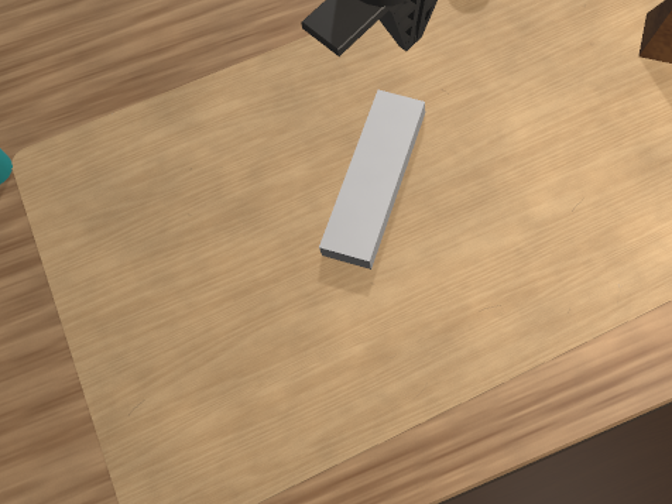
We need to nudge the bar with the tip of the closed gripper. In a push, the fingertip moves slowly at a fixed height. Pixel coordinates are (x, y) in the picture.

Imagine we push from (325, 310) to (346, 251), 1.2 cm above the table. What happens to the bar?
It slides along with almost no turn.
